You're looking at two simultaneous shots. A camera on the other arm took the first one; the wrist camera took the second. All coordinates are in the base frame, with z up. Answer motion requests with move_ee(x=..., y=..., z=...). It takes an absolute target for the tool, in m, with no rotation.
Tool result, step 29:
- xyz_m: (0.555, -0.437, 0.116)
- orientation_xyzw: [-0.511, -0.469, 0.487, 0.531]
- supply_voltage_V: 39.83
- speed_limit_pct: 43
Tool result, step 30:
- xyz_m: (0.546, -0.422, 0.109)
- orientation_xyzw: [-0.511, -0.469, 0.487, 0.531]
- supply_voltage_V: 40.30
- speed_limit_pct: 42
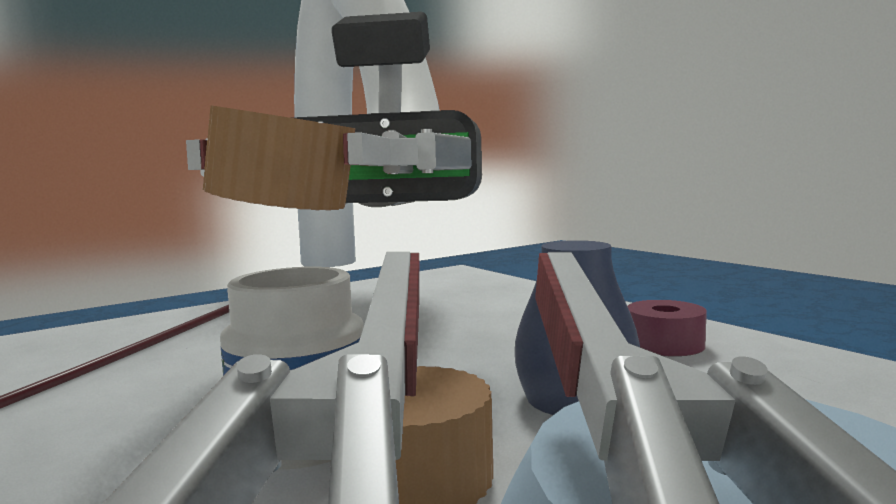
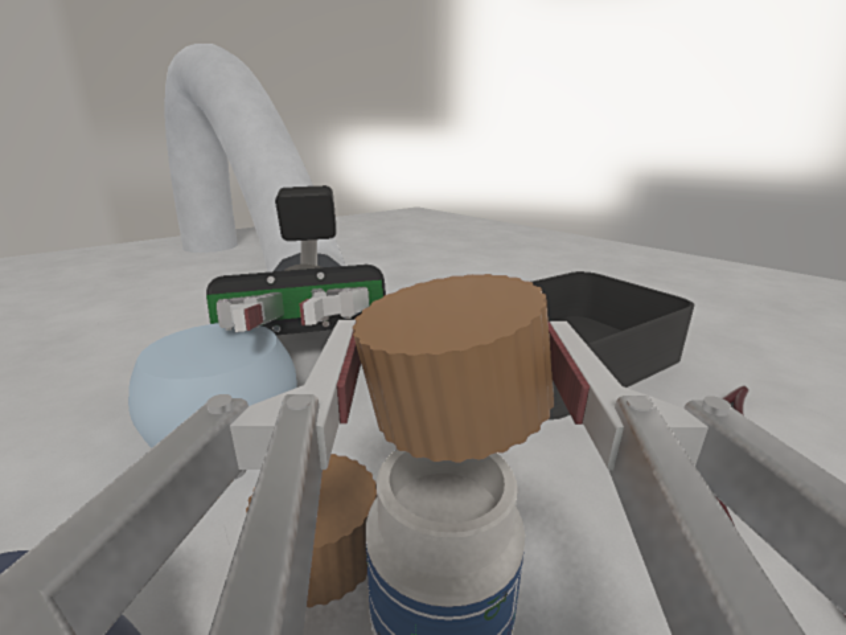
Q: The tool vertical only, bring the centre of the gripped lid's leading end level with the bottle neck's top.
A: move_ee(x=0.546, y=-0.422, z=0.079)

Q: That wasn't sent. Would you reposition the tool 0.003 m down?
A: move_ee(x=0.546, y=-0.422, z=0.106)
